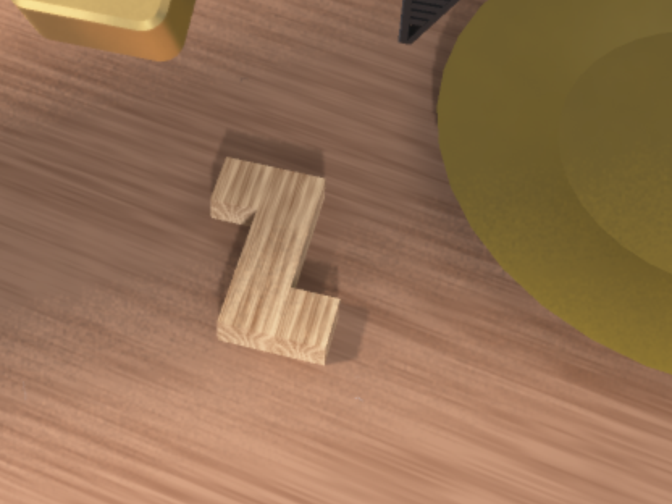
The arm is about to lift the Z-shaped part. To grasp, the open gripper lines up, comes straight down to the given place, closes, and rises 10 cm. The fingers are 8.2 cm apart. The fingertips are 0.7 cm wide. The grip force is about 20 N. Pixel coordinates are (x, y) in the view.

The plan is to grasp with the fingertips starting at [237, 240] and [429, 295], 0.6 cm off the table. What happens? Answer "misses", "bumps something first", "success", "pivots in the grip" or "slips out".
success
